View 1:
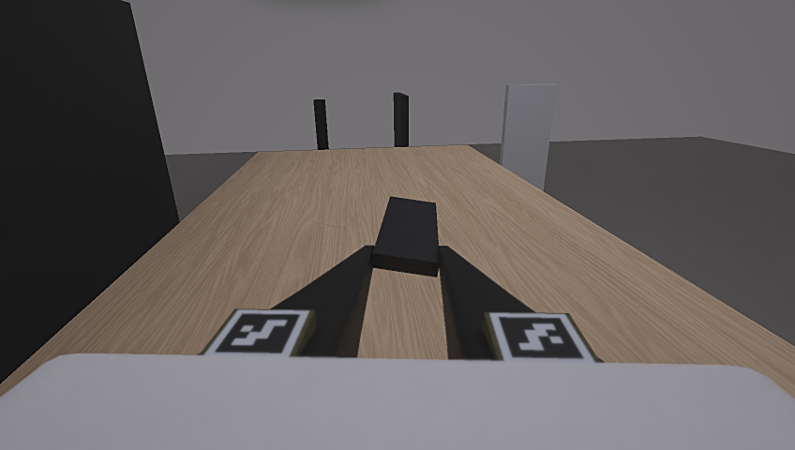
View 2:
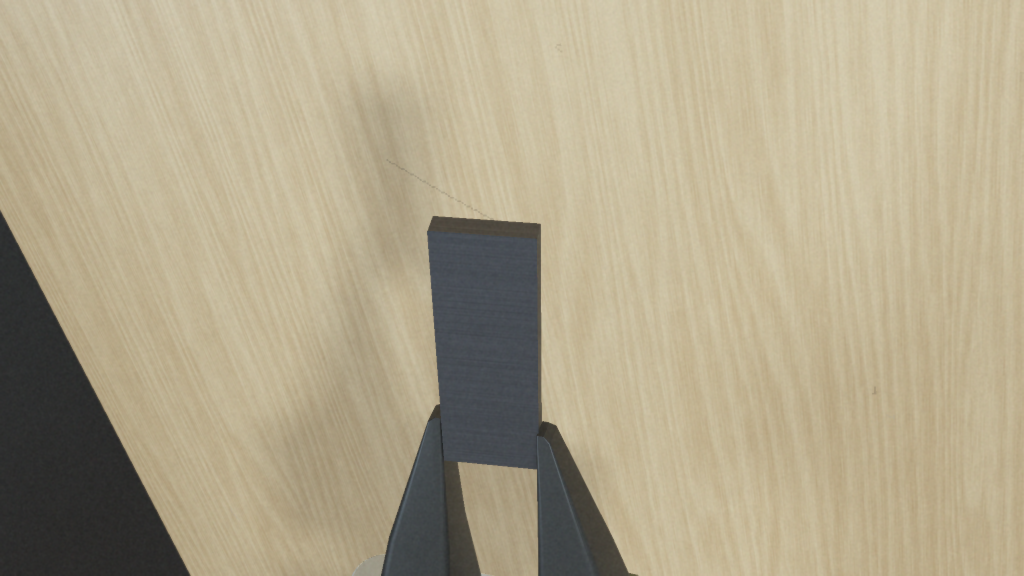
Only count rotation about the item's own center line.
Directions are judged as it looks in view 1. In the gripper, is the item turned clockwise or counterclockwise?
Clockwise
